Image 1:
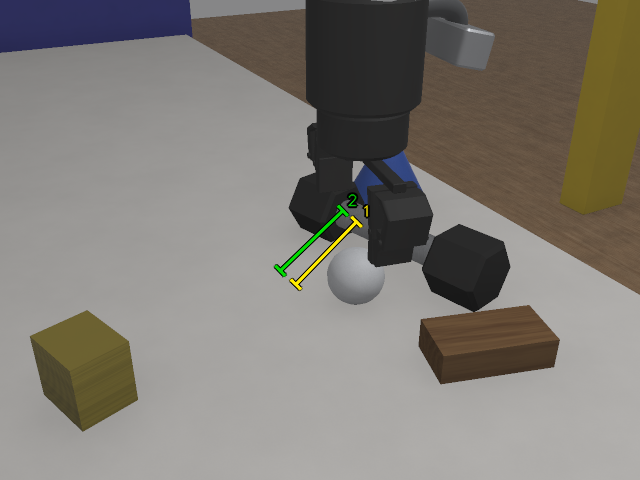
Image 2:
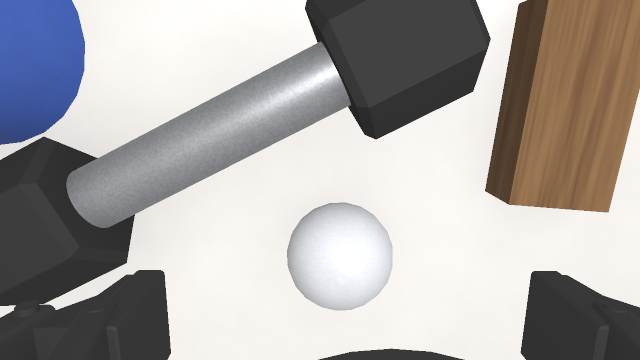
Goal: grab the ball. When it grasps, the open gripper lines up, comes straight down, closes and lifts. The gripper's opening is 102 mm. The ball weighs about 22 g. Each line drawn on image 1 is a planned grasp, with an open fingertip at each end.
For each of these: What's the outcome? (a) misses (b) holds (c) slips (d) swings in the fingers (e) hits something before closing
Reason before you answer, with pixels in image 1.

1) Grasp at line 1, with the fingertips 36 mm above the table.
Open fingertips: (295, 284) and (356, 221)
Way in: clear.
The fingers overlap it by 3 mm from their tips.
They meet a corner or a slope.
That's too steep for friction to hold.
Answer: c
